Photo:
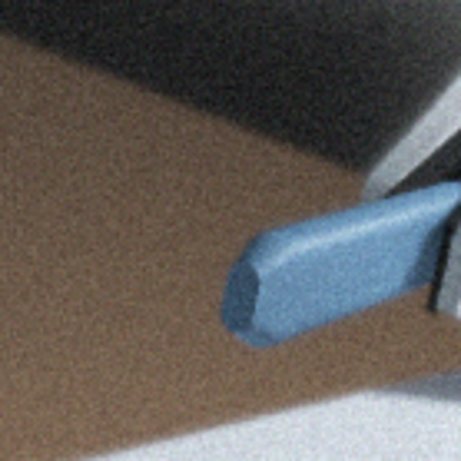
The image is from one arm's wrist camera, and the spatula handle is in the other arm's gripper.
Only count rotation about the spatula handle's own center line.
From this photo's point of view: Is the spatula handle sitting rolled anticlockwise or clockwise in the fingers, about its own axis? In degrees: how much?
9 degrees anticlockwise
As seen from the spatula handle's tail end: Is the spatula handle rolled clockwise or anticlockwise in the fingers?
clockwise
